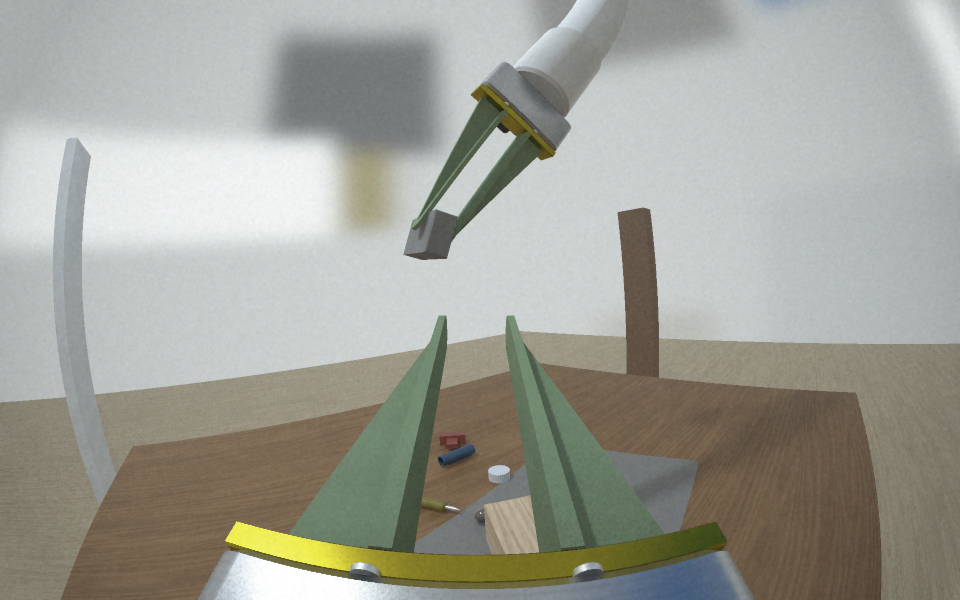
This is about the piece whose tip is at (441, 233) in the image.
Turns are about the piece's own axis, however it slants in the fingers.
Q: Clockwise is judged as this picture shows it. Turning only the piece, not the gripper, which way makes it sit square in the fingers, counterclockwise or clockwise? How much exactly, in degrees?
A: Clockwise, 20°
